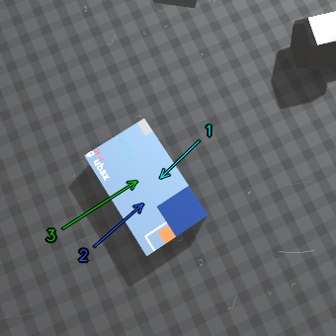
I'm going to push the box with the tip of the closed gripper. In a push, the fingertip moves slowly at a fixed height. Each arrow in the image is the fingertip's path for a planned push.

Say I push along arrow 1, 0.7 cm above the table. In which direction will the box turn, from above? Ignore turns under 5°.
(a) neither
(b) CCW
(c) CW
a
